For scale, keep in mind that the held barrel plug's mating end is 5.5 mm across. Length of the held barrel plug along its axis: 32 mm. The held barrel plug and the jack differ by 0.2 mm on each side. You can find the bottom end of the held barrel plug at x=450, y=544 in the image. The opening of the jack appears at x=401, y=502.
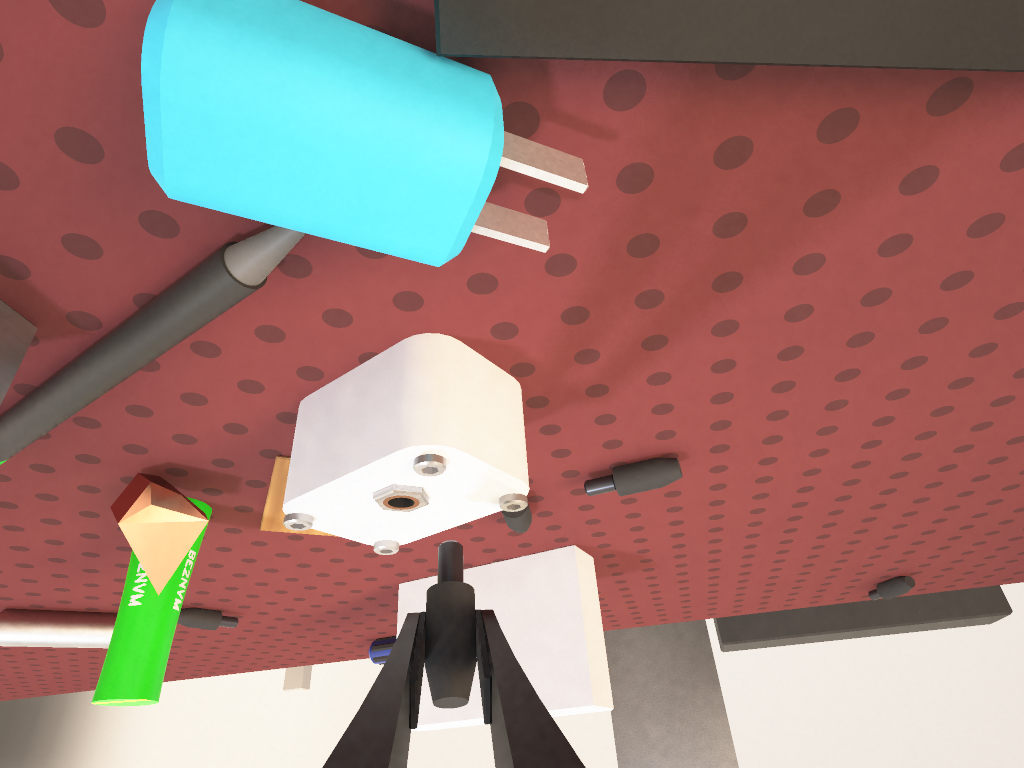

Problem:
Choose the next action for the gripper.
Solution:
Swing the held barrel plug's tail end 11° away from the viewer, pivoting on its tip. Shift the held barrel plug 11.1 mm to the left. Then push it straight in.
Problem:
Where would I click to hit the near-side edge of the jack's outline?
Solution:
x=401, y=497
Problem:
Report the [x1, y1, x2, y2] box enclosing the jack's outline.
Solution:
[388, 497, 414, 507]
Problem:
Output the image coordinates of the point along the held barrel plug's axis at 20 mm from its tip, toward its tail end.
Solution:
x=450, y=635
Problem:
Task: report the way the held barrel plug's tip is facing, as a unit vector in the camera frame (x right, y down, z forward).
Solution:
[-0.07, -0.71, 0.70]
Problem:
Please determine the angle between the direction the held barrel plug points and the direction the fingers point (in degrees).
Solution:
49
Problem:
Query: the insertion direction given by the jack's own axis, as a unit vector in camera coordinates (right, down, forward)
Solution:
[-0.06, -0.83, 0.55]
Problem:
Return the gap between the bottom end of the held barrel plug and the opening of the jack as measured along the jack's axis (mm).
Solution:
9.8
